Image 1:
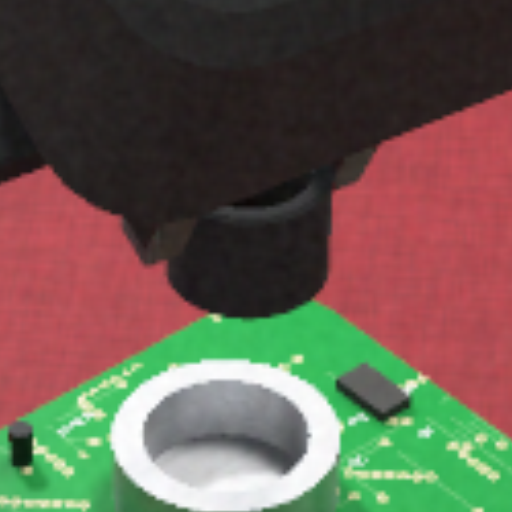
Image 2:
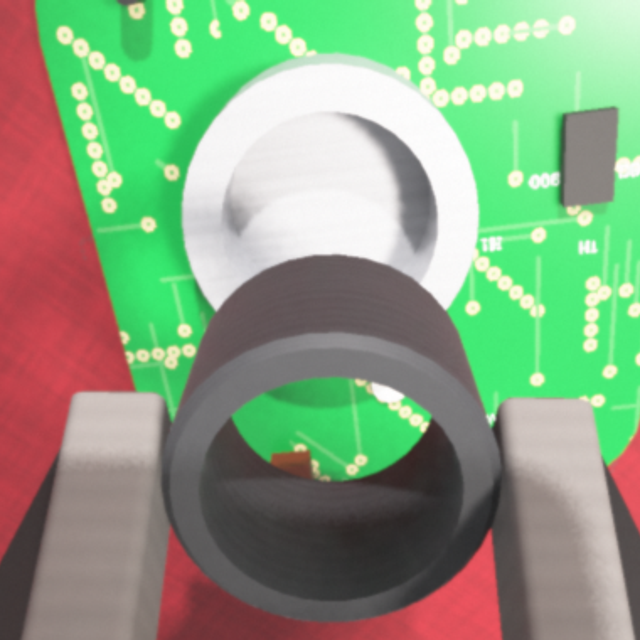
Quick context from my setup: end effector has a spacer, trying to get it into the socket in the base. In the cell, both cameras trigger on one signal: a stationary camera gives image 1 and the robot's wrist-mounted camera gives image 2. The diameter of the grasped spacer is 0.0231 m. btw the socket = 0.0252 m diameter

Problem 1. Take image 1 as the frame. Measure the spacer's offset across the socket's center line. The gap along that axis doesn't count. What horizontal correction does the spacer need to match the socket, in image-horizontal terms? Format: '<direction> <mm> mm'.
left 2.7 mm
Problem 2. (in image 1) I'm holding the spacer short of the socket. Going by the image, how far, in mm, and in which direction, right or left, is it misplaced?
2.7 mm, right
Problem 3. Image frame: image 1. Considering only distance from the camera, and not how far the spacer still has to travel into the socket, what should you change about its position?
Move it farther from the camera
